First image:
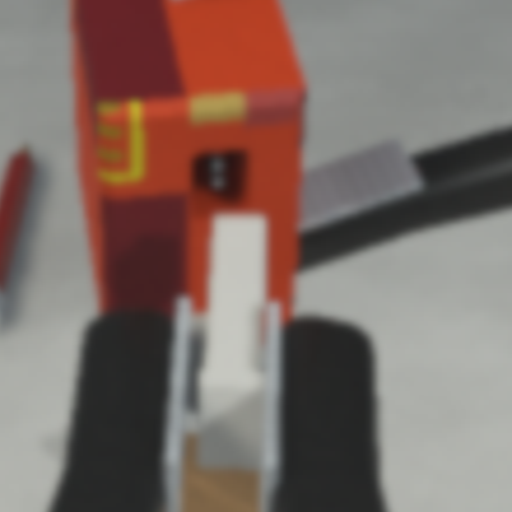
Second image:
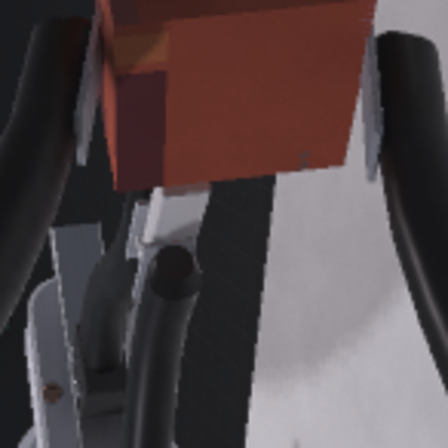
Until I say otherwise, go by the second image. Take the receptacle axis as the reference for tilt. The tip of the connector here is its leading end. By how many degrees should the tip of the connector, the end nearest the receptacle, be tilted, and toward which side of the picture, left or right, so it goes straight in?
6° to the left

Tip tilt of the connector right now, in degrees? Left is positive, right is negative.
-6°

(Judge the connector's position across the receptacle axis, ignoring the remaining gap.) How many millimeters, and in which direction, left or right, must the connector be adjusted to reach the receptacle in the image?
1.5 mm, left

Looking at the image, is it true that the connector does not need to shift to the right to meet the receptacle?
Yes

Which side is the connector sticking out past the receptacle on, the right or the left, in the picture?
right

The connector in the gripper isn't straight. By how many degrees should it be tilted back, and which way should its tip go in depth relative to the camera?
10°, tip away from the camera

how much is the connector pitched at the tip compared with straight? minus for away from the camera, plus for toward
+10°
